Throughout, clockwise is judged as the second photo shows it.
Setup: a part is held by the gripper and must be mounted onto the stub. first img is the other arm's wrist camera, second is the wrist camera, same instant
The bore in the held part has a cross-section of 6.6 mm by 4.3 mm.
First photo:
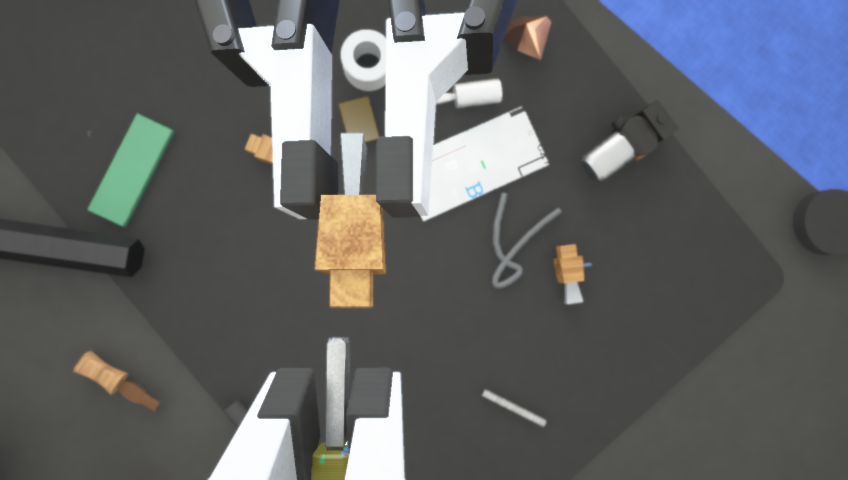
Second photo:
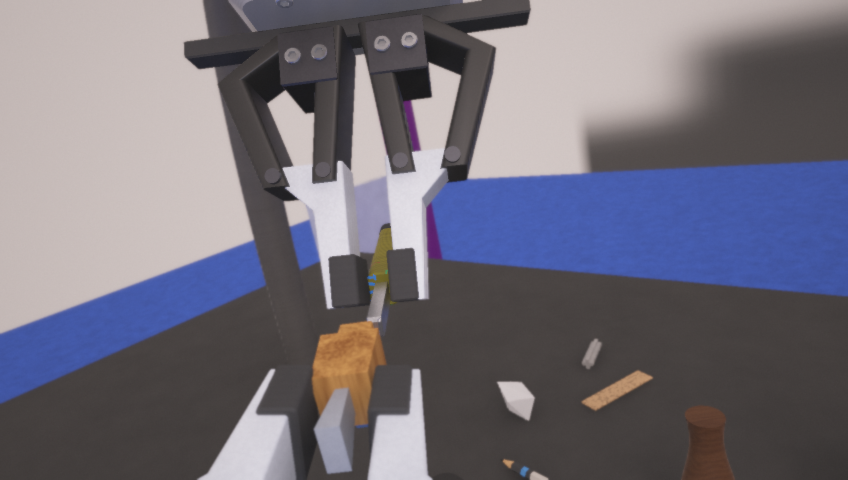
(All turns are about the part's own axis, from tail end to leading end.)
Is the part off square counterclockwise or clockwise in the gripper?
Counterclockwise
